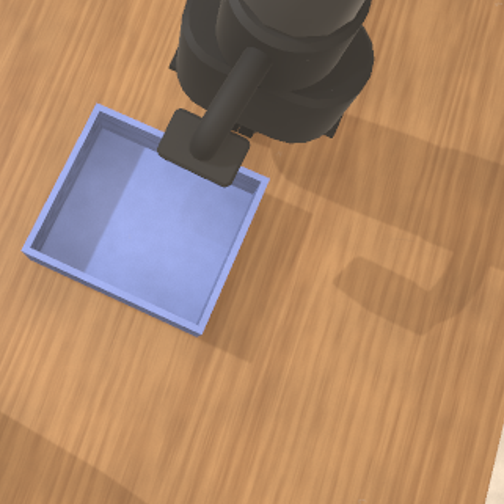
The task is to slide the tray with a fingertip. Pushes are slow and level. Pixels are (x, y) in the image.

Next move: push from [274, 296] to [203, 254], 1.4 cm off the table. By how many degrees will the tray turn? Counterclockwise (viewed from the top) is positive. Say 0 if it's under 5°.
0
